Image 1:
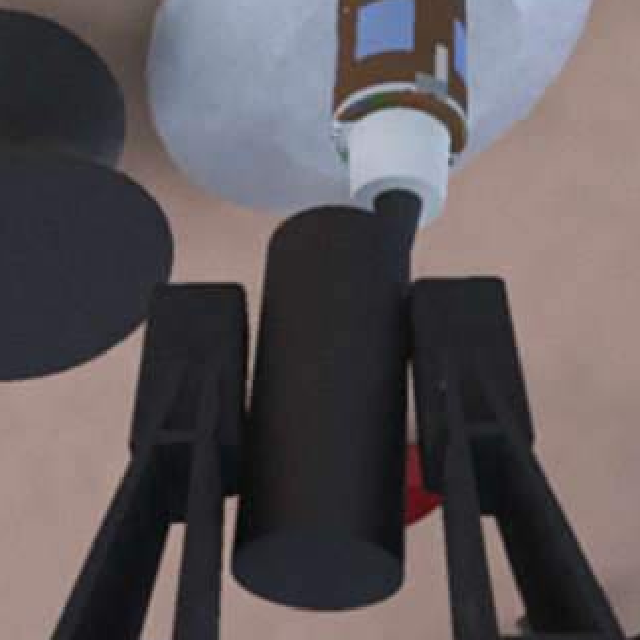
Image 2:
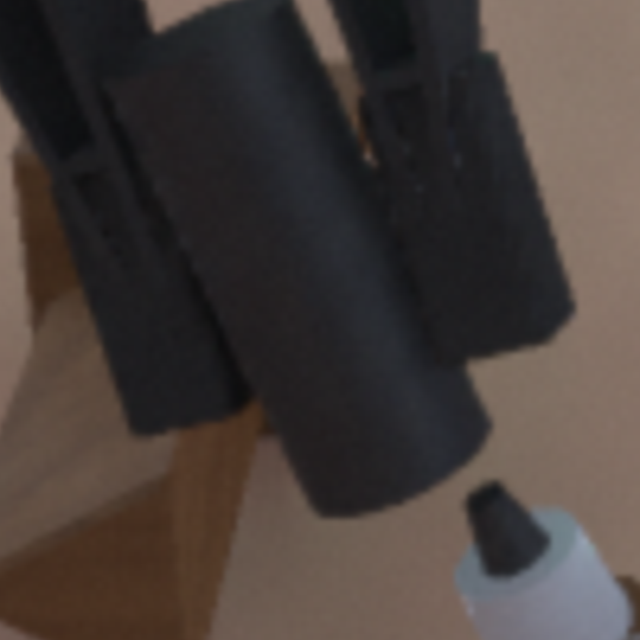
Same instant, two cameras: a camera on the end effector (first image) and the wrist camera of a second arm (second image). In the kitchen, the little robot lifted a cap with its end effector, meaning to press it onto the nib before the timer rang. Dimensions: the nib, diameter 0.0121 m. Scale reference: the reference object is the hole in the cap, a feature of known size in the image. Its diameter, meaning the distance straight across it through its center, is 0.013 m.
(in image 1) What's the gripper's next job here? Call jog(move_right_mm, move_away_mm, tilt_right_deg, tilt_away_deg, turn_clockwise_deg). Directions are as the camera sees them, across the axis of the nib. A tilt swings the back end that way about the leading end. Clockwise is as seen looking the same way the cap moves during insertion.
jog(6.5, 2.7, 1, 10, 0)
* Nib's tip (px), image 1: (396, 247)
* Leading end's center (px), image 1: (339, 255)
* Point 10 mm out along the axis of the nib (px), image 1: (395, 323)
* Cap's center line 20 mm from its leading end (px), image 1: (329, 401)
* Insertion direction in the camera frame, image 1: [0.04, -0.90, 0.42]
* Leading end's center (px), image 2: (402, 466)
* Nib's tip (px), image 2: (484, 496)
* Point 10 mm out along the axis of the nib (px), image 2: (429, 397)
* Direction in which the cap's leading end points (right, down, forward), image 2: [0.40, 0.89, 0.22]
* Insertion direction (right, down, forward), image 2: [0.42, 0.83, 0.37]
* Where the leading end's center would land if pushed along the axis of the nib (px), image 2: (418, 495)
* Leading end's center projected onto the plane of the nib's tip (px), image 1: (340, 232)
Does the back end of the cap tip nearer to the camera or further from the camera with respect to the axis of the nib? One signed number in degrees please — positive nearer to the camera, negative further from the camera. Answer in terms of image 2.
-9
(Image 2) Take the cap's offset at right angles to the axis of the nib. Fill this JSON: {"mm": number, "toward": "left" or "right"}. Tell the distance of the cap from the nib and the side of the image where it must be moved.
{"mm": 4.5, "toward": "right"}
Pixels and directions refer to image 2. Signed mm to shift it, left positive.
-4.5 mm
